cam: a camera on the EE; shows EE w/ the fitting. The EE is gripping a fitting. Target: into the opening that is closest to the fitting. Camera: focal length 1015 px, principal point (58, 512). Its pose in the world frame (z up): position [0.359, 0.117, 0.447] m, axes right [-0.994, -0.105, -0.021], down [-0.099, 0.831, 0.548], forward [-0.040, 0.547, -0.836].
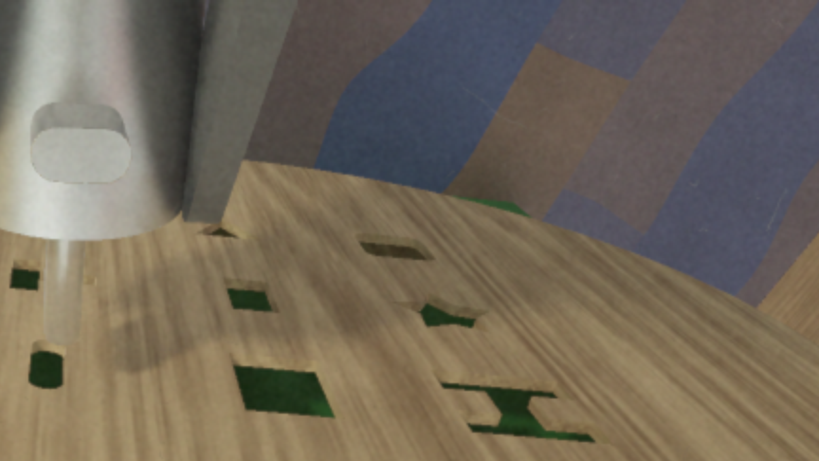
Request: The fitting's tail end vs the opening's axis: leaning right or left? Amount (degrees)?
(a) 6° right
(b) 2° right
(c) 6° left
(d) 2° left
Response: d

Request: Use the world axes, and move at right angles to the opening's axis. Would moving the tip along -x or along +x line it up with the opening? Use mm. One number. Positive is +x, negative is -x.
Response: 1

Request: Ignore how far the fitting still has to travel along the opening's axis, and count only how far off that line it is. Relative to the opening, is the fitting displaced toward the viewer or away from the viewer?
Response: Toward the viewer

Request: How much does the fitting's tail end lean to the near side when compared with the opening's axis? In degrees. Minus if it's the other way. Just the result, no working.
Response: 1

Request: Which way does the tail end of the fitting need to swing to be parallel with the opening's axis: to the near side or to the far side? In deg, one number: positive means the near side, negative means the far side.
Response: -1

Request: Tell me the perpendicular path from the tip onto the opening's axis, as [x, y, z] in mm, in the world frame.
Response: [1.2, 0.0, -5.6]

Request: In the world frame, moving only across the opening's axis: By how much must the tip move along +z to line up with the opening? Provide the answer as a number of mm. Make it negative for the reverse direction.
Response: -6

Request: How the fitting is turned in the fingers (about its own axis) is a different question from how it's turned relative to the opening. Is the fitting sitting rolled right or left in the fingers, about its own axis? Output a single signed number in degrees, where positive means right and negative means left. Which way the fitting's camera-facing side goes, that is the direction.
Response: 3

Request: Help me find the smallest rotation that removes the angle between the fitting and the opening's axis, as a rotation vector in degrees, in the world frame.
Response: [1, 0, -2]
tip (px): (61, 320)
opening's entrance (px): (47, 363)
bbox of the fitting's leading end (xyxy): [44, 297, 78, 345]
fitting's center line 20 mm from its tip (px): (68, 162)
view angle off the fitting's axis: 66°
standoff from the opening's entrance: 9 mm
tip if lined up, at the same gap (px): (52, 303)
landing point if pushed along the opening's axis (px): (55, 381)
